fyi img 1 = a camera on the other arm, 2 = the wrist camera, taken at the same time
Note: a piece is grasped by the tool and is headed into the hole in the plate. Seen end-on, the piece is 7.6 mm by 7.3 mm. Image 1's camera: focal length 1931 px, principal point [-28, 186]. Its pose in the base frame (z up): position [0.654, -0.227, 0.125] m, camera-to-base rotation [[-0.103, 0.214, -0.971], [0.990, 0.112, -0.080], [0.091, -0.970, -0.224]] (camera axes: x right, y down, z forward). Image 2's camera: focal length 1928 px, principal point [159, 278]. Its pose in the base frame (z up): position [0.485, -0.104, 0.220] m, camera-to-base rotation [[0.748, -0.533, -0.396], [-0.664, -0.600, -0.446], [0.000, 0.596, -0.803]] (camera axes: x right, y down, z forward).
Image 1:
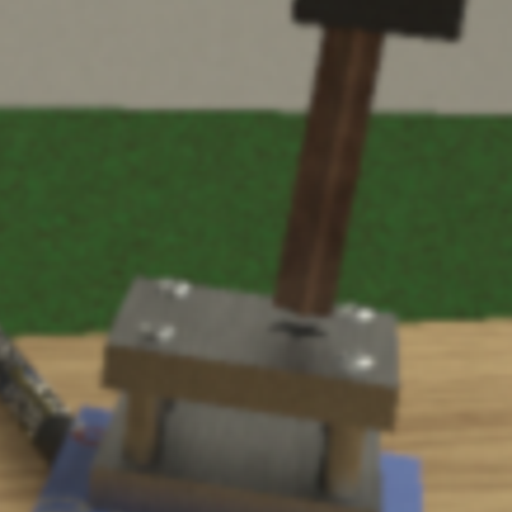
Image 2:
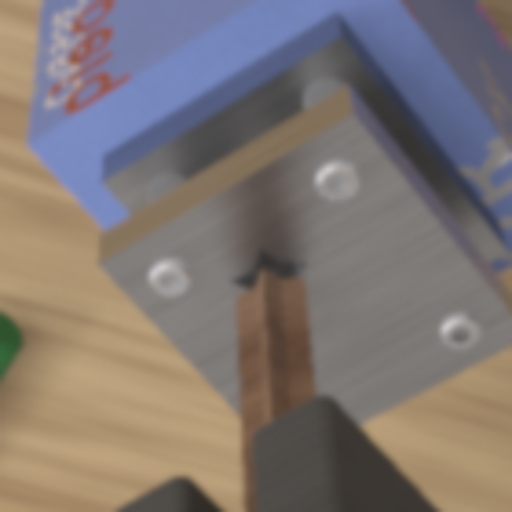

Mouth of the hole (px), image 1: [298, 329]
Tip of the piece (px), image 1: [301, 311]
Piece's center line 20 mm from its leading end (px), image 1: [329, 159]
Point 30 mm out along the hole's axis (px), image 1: [329, 97]
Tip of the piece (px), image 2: [273, 294]
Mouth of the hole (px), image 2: [272, 281]
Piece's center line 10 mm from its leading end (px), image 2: [277, 349]
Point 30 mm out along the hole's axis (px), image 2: [288, 471]
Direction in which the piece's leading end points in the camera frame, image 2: [0.01, -0.55, 0.83]
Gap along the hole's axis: 2.4 mm
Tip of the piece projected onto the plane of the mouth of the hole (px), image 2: [272, 280]
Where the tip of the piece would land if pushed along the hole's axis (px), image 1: [298, 329]
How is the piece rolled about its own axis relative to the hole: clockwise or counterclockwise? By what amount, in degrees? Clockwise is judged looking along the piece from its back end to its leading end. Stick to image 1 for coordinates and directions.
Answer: 2 degrees counterclockwise
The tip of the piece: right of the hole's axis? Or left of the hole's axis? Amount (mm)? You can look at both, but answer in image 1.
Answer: 0.1 mm right
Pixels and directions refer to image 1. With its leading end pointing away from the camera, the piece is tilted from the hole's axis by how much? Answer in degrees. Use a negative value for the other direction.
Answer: 1
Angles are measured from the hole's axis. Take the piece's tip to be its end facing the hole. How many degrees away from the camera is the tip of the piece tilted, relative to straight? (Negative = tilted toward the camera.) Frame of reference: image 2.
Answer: 3°
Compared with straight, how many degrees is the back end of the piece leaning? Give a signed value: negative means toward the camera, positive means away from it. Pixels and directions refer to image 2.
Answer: -3°
